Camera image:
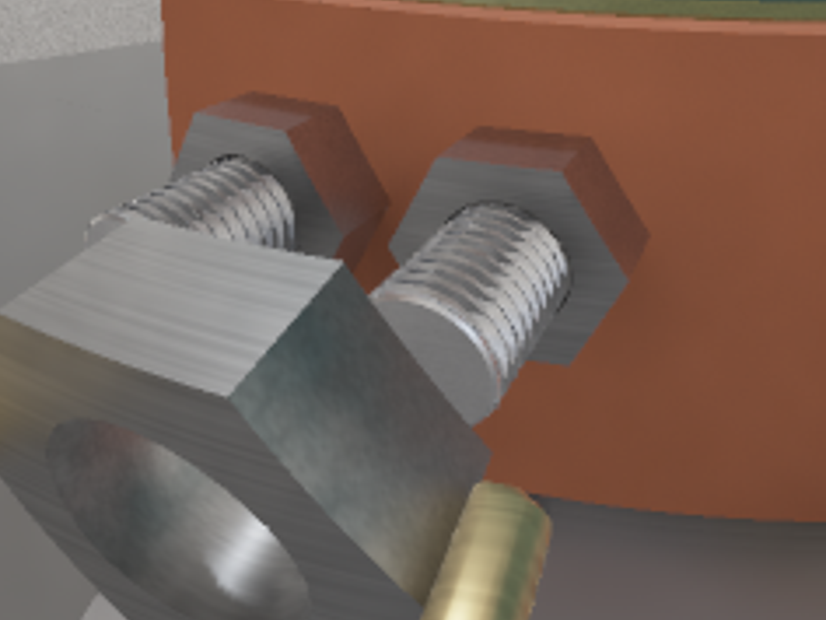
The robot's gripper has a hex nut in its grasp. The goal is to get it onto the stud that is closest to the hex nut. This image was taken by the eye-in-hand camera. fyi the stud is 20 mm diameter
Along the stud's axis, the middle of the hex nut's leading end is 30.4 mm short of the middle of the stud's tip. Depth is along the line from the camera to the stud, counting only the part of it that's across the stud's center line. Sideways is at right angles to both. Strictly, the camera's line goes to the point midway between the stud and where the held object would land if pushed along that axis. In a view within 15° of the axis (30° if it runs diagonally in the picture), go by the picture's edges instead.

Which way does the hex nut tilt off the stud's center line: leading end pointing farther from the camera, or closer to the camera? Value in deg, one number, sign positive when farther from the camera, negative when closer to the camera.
0.0
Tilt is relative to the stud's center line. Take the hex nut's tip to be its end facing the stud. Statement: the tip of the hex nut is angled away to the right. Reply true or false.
false
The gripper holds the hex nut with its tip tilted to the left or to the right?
The tip is tilted to the left.
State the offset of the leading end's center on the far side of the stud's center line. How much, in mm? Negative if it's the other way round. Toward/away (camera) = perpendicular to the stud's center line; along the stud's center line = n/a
-12
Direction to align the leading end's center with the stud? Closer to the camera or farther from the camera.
farther
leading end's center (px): (272, 406)
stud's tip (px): (418, 367)
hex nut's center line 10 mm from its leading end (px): (215, 480)
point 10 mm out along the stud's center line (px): (380, 412)
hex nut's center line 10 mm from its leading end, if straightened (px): (203, 469)
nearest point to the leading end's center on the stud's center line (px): (283, 522)
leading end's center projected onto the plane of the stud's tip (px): (422, 265)
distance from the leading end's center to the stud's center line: 14 mm
